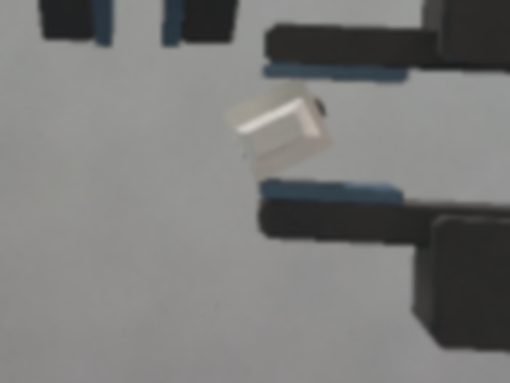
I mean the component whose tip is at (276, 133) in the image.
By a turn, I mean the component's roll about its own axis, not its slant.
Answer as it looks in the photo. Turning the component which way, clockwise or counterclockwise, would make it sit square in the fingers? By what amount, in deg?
clockwise, 28°

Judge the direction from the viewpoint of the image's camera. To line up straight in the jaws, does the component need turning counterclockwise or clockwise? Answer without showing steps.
clockwise

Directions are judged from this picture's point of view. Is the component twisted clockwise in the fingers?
no

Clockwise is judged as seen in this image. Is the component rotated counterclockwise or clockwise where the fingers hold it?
counterclockwise
